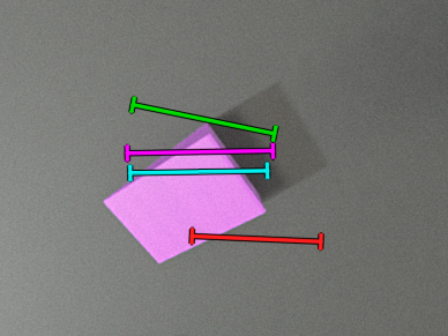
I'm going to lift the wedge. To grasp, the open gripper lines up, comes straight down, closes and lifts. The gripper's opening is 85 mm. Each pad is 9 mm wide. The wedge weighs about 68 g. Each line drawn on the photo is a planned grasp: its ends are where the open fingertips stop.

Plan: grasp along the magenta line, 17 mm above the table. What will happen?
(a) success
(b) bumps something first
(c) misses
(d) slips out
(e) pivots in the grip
d
